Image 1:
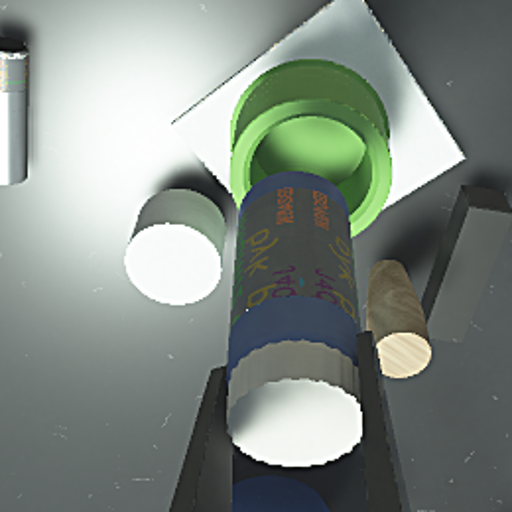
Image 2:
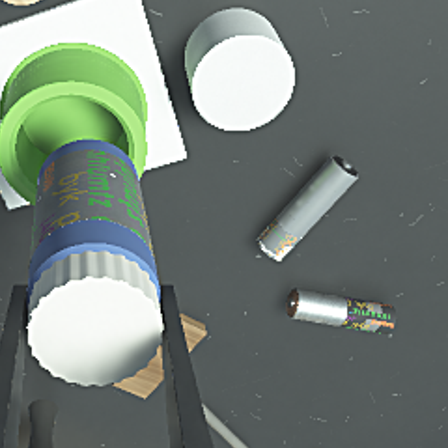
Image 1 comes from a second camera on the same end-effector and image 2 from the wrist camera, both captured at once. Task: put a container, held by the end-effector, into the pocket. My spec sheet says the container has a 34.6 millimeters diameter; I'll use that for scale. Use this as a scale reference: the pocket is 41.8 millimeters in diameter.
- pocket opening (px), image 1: (310, 178)
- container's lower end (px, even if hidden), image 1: (293, 214)
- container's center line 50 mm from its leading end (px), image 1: (295, 324)
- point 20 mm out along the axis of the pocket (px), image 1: (312, 207)
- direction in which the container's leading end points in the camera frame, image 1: [-0.01, -0.69, 0.72]
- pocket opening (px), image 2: (71, 153)
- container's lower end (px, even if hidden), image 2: (88, 184)
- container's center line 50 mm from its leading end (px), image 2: (91, 260)
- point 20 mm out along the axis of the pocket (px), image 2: (70, 181)
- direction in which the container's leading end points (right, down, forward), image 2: [-0.03, -0.52, 0.85]
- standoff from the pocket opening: 22 mm
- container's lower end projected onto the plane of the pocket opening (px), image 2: (88, 153)
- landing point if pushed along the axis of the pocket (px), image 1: (293, 183)

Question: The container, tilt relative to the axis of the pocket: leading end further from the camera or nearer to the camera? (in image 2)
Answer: further

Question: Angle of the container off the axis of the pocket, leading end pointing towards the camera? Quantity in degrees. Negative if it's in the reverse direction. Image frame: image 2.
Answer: -6

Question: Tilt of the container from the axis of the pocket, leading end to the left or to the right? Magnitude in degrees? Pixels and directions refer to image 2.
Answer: left, 1°

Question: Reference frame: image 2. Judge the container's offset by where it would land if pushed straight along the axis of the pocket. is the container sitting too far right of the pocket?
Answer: yes

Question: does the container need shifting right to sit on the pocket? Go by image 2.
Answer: no

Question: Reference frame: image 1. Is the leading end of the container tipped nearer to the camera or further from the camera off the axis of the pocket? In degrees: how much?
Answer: nearer, 6°

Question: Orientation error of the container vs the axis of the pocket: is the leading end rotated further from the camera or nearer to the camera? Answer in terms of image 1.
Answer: nearer
